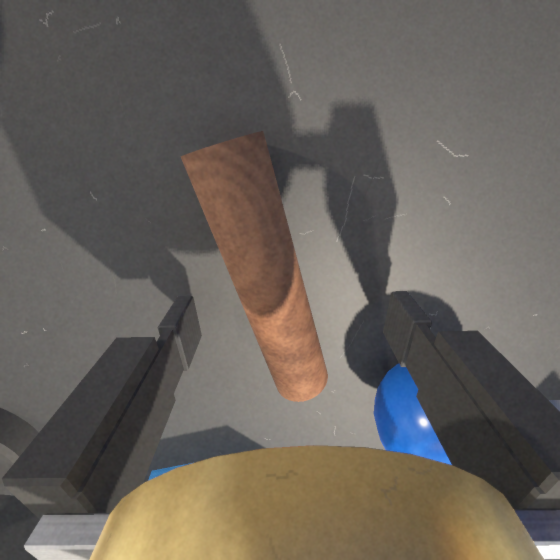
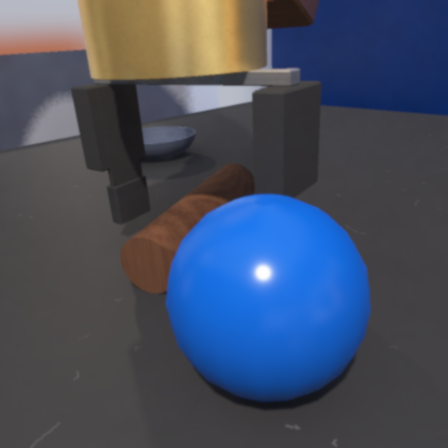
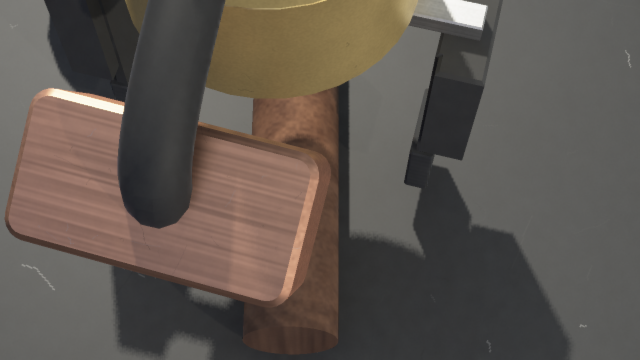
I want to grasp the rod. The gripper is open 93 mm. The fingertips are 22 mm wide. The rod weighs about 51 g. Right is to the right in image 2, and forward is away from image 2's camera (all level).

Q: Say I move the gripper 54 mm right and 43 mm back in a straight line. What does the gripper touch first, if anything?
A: The rod
